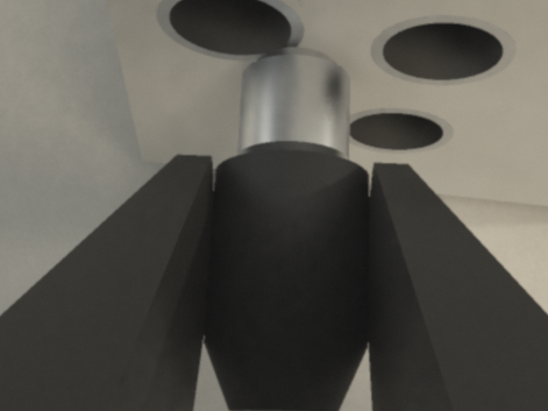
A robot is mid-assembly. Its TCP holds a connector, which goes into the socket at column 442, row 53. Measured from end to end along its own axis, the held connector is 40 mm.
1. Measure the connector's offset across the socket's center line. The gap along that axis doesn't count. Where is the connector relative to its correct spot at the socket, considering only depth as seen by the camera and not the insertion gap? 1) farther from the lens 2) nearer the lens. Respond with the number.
1
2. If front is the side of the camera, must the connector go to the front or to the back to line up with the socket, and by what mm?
To the front, 4.0 mm.
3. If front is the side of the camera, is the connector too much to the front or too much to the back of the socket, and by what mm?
Too much to the back, 4.0 mm.
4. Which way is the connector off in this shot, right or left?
It's off to the left.
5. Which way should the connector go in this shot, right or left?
It should go right.
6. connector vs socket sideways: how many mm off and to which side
16.7 mm, left
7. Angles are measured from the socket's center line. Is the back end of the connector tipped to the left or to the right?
right
